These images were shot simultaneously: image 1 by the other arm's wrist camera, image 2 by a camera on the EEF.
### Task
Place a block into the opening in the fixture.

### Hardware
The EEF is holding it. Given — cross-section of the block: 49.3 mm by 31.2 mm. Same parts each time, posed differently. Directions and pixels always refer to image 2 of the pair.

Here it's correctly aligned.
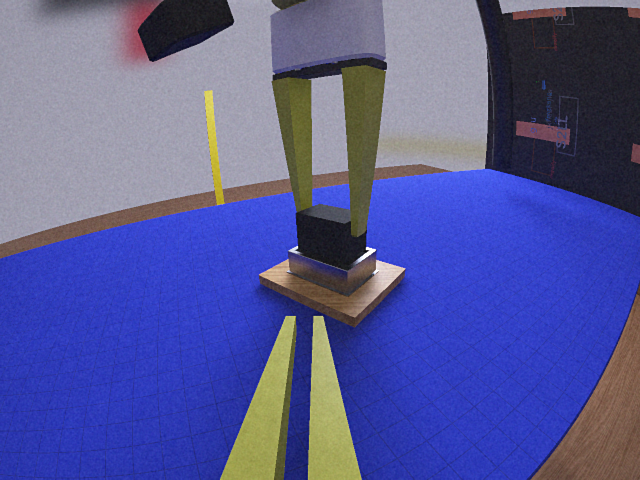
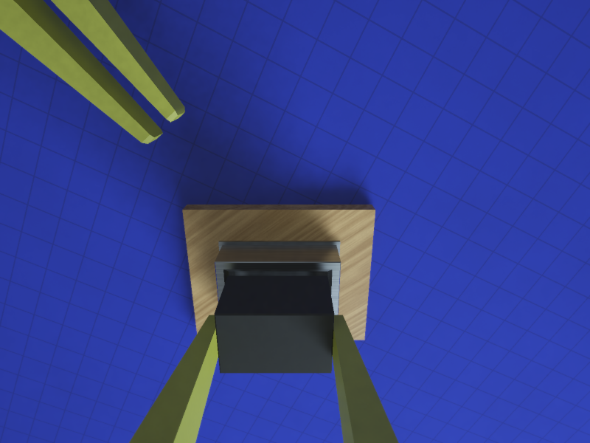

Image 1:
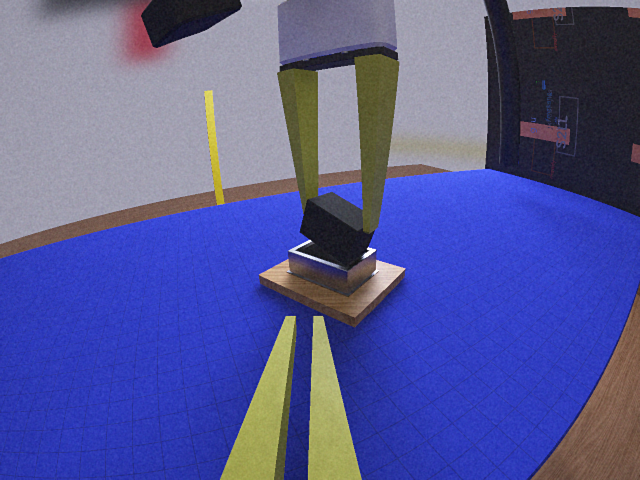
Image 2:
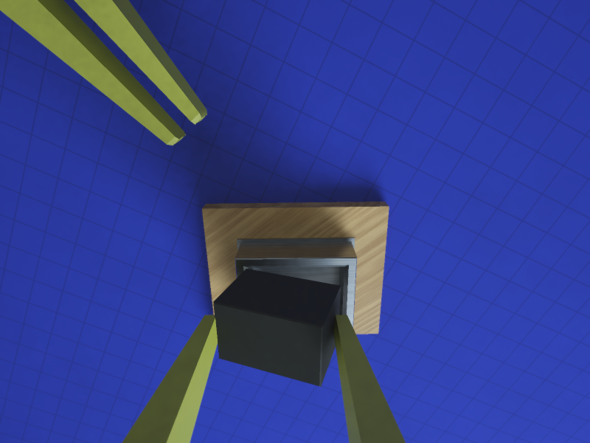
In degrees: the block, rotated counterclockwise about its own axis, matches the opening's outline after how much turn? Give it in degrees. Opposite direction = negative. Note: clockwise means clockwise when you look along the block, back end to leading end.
1

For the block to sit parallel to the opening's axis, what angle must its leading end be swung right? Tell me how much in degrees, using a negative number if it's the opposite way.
-20

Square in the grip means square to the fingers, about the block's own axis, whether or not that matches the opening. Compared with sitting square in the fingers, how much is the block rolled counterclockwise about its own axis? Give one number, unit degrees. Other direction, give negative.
0
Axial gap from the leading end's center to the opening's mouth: 8.5 mm

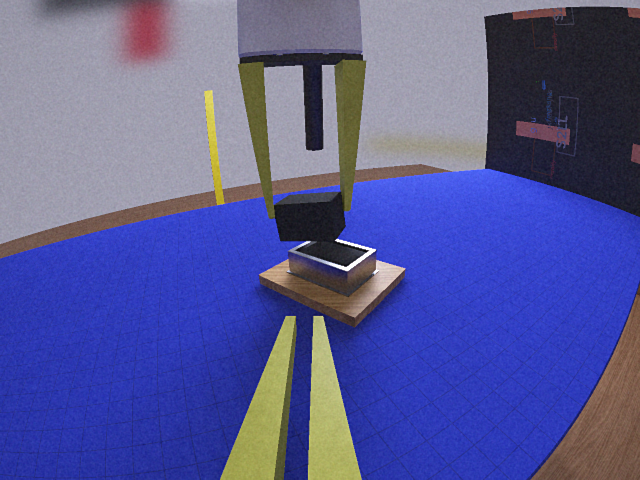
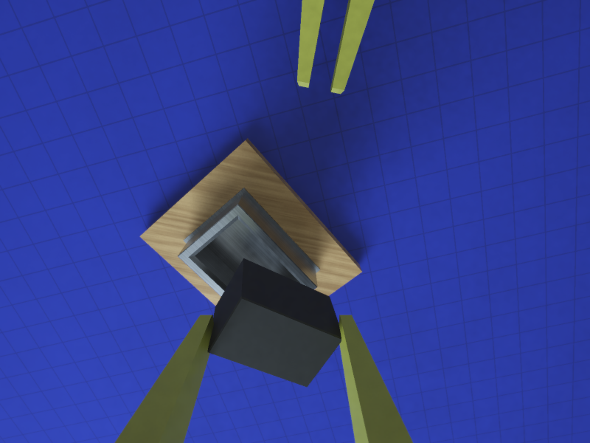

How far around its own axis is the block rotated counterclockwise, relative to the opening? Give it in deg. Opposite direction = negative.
19

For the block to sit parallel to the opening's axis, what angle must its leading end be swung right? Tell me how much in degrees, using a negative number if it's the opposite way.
6

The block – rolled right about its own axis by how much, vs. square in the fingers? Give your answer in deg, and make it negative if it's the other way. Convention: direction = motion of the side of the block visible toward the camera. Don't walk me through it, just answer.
30
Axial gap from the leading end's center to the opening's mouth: 12.6 mm

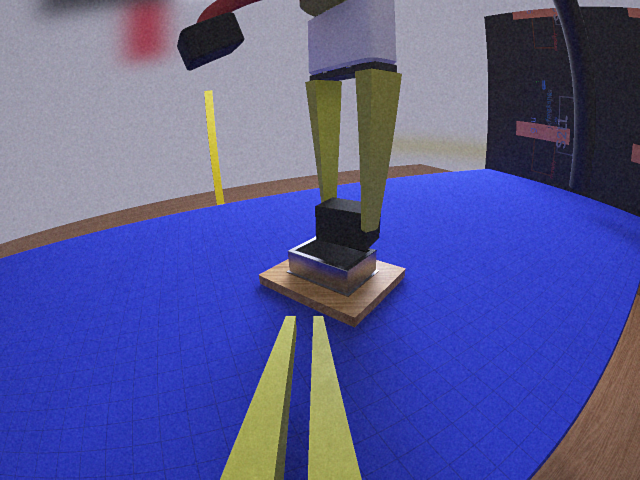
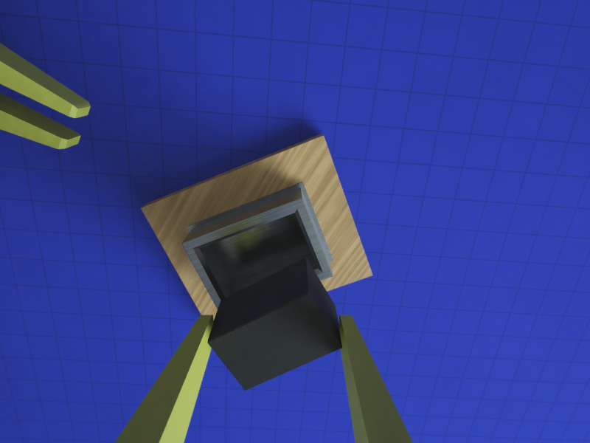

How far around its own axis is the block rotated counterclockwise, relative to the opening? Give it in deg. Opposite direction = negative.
8

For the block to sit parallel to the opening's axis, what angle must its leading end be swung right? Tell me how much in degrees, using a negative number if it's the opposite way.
-1

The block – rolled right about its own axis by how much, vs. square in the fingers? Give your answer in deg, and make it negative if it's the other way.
-29
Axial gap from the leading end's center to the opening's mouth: 1.6 mm

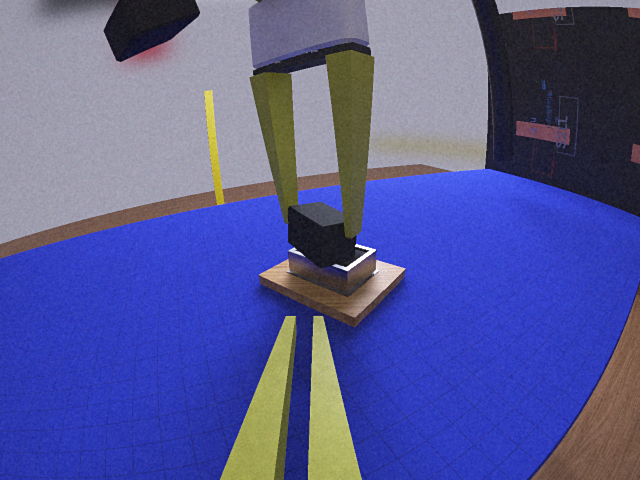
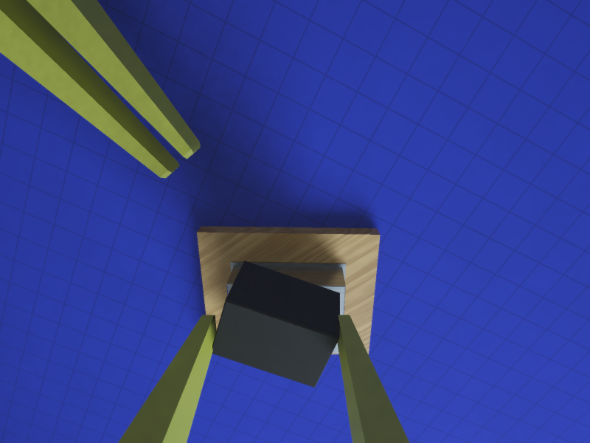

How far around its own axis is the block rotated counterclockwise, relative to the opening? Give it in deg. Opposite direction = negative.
-18

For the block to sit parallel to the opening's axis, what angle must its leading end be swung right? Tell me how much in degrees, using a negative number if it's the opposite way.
-4

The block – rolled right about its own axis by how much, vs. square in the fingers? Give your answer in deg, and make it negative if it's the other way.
18
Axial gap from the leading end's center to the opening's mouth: 6.6 mm
